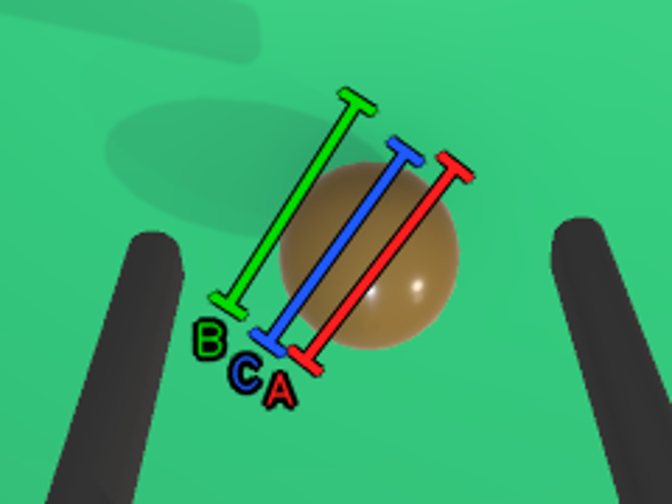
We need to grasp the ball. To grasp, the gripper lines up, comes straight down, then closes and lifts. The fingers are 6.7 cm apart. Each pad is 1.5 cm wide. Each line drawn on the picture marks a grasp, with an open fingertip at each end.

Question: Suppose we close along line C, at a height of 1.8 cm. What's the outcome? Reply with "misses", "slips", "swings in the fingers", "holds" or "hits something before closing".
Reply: holds
